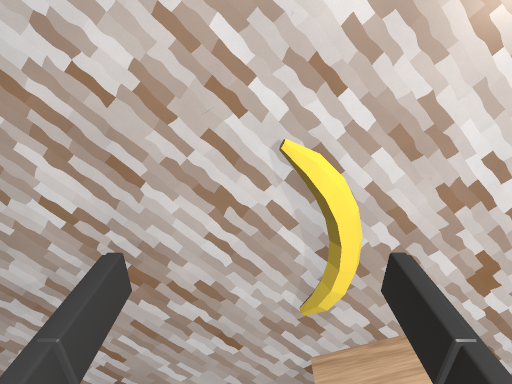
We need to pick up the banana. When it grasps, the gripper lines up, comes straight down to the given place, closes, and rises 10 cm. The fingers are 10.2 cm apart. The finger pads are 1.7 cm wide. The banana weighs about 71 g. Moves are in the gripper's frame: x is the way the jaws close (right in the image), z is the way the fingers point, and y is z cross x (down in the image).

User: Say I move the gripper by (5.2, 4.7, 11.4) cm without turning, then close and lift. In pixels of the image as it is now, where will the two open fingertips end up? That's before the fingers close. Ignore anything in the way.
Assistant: (257, 224) and (377, 224)

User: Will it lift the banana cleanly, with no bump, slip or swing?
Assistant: Yes

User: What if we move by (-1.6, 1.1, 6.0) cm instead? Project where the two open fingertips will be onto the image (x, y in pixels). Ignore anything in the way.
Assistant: (148, 220) and (313, 220)

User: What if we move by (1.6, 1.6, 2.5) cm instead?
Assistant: (187, 263) and (389, 263)

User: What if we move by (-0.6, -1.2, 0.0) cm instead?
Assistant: (106, 247) and (374, 248)

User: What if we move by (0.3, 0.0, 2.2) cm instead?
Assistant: (154, 240) and (370, 241)
